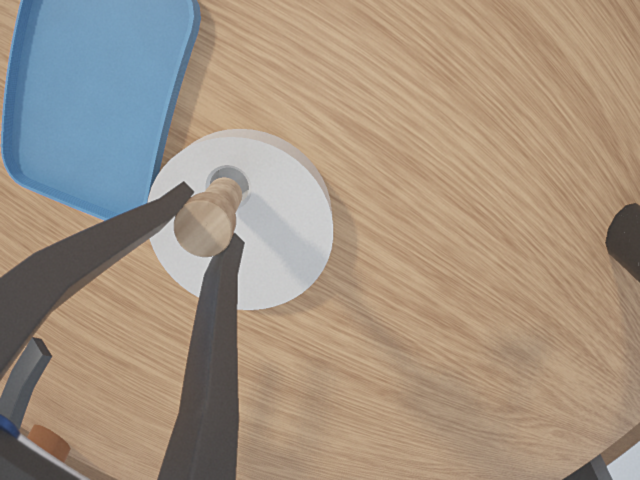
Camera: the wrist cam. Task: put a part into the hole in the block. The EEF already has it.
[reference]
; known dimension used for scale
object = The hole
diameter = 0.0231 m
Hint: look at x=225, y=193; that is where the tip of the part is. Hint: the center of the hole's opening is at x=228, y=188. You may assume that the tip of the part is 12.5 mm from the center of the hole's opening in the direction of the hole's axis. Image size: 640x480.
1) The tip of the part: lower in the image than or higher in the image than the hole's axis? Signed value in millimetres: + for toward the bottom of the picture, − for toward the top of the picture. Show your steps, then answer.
Tip at x=225, y=193, hole at x=228, y=188
Gap along the axis ≈ 12.5 mm
Pushed straight in, it lands at x=230, y=185
Its miss has a component of 2.1 px toward the top of the picture
Scale that way ≈ 1.67 px/mm
Offset = 2.1 / 1.67 = 1.3 mm
Answer: -1.3

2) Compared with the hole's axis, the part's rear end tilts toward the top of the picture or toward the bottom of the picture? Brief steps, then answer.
Tip at x=225, y=193
50 mm back along its center line: x=202, y=228
If it were straight, that would be at x=197, y=237
The difference has a component of 8.9 px toward the top of the picture
At about 2.23 px/mm, that's 8.9 / 2.23 = 4.0 mm
Its rear end leans asin(4.0 / 50) = 5° that way, so its tip points toward the bottom of the picture
Answer: Up

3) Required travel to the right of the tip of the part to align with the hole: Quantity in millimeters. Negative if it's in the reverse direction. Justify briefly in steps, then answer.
Tip at x=225, y=193, hole at x=228, y=188
Gap along the axis ≈ 12.5 mm
Pushed straight in, it lands at x=230, y=185
Its miss has a component of 2.5 px to the right
Scale that way ≈ 1.71 px/mm
Offset = 2.5 / 1.71 = 1.5 mm
Answer: -1.5

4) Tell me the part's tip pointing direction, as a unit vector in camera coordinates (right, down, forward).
[-0.06, -0.40, 0.91]

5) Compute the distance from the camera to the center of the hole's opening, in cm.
20.5 cm

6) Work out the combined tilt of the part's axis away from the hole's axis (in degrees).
6°
